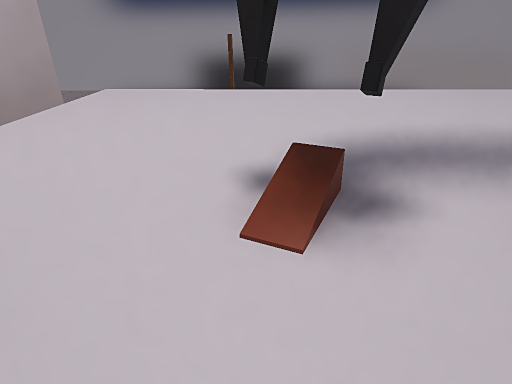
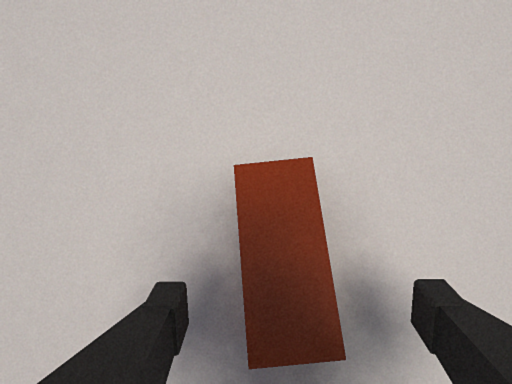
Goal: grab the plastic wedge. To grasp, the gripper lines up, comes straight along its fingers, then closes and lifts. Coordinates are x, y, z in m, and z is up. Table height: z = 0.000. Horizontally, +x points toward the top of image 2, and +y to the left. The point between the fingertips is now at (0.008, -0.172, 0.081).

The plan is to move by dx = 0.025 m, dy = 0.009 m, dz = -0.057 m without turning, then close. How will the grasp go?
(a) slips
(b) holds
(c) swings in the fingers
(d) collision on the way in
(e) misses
e
